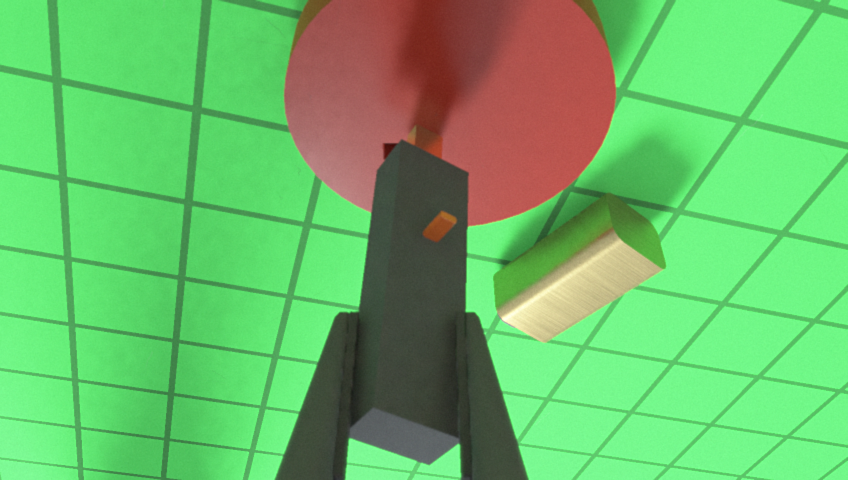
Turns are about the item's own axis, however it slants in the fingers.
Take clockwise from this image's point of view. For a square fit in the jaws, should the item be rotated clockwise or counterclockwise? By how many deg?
32 degrees counterclockwise
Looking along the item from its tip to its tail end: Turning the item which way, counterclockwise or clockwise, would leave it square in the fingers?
Clockwise
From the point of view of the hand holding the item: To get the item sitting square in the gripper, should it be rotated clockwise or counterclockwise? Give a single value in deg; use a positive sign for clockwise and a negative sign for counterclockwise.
-32
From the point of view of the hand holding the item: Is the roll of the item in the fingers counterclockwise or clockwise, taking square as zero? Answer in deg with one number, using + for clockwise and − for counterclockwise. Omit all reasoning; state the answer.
32
